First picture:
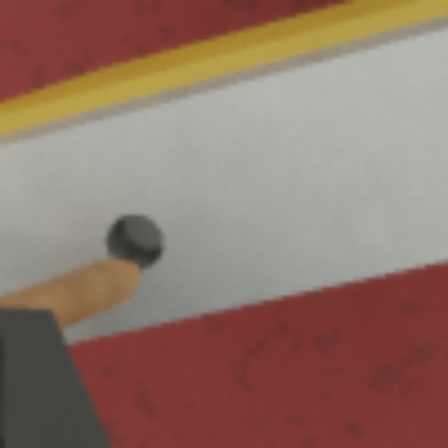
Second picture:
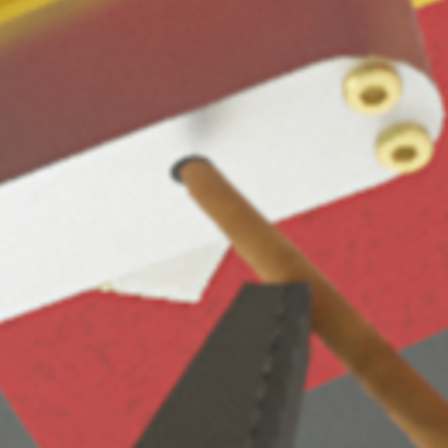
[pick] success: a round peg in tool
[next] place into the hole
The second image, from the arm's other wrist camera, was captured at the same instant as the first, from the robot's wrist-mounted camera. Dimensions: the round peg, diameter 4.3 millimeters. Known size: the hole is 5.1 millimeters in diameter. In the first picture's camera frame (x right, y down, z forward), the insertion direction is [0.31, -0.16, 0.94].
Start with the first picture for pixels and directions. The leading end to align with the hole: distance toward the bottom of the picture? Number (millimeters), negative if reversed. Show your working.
Leading end at [129, 275], hole at [135, 242]
Gap along the axis ≈ 2.3 mm
Pushed straight in, it lands at [132, 270]
Its miss has a component of 28.5 px toward the bottom of the picture
Scale that way ≈ 11.02 px/mm
Offset = 28.5 / 11.02 = 2.6 mm
Answer: -2.6
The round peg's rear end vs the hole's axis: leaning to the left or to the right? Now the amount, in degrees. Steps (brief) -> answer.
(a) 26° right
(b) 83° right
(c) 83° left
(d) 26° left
Leading end at [129, 275]
10 mm back along its center line: [62, 300]
If it were straight, that would be at [114, 296]
The difference has a component of 53.4 px to the left
At about 12.03 px/mm, that's 53.4 / 12.03 = 4.4 mm
Its rear end leans asin(4.4 / 10) = 26° that way, so its leading end points to the right
Answer: d
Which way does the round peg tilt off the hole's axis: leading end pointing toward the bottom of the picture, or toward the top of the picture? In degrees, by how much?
up, 5°
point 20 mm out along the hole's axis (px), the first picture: [103, 282]
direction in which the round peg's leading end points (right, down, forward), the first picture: [0.70, -0.21, 0.68]
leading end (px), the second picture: [192, 170]
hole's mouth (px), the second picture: [192, 171]
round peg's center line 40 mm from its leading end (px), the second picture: [429, 420]
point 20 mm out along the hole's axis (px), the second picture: [209, 326]
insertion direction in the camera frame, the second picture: [-0.15, -0.77, 0.62]
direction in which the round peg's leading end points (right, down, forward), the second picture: [-0.56, -0.56, 0.61]
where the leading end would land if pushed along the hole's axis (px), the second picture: [190, 154]
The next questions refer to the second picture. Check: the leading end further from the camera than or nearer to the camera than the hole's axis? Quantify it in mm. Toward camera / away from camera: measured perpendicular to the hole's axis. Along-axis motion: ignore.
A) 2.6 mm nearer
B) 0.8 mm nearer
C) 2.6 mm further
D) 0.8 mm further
A
